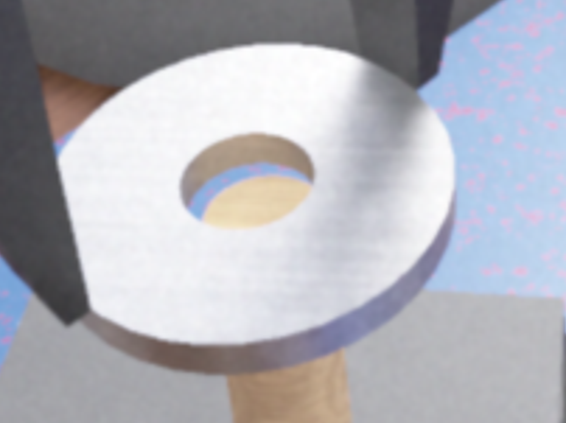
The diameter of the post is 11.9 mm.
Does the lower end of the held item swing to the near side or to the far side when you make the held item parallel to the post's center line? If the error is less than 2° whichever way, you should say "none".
none
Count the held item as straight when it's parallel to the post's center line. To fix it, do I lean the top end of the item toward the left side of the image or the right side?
Right side
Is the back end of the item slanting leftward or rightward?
It slants leftward.
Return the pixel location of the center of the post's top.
(266, 219)
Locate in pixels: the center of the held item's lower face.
(253, 212)
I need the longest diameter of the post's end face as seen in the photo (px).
128
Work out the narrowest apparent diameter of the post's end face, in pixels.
89
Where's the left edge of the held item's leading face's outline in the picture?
(51, 247)
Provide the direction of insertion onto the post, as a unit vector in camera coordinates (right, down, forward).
[0.09, 0.86, 0.51]
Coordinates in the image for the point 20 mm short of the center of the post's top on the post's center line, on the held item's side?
(243, 47)
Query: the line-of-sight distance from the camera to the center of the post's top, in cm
15.8 cm
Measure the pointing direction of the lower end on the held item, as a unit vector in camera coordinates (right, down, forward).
[0.13, 0.84, 0.53]
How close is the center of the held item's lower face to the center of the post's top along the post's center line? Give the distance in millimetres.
1.0 mm
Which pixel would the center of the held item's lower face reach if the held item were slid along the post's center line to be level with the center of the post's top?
(254, 220)
